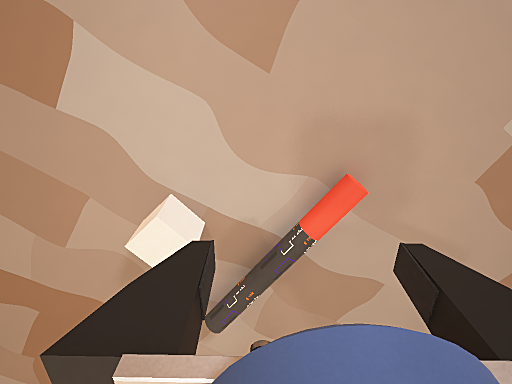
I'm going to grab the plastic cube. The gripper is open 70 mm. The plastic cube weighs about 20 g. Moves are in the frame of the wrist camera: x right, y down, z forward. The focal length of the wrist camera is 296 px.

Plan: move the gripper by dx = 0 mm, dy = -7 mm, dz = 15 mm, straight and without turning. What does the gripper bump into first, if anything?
Nothing

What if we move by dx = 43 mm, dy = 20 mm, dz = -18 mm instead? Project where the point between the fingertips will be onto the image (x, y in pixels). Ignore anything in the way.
(445, 330)

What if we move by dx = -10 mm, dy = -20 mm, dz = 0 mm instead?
(280, 203)

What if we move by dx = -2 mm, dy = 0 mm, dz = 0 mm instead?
(299, 255)

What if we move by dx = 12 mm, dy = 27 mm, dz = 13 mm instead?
(328, 311)

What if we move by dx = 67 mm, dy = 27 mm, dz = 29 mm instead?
(433, 299)

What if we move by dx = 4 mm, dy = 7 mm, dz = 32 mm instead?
(302, 256)

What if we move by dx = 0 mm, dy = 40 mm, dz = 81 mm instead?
(284, 290)
